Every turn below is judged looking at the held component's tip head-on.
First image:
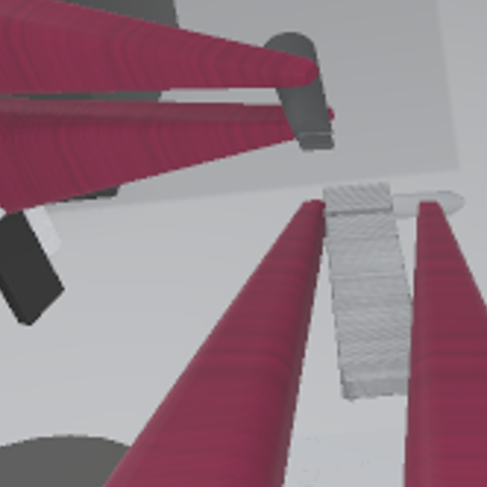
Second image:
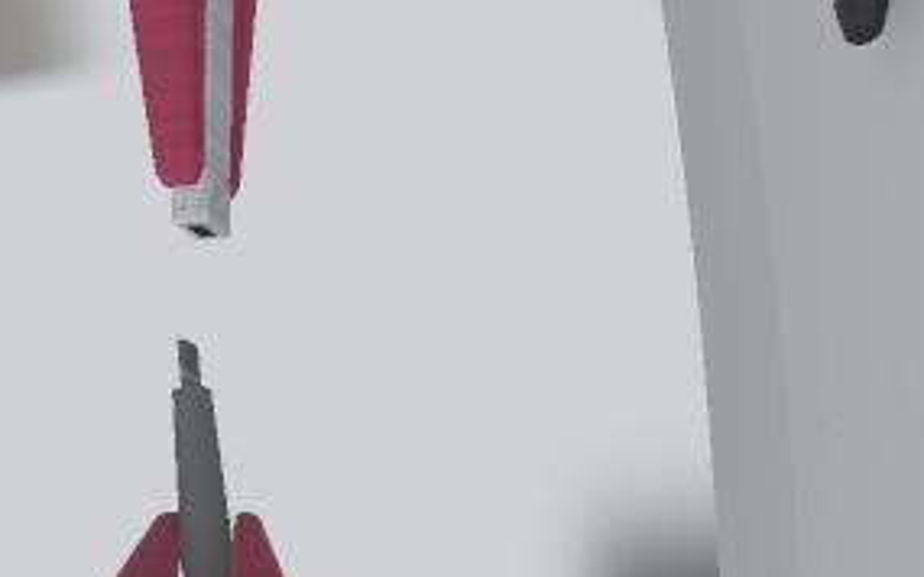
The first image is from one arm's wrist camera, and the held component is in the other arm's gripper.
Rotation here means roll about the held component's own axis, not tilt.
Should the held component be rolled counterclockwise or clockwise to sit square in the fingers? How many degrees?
17.1° counterclockwise
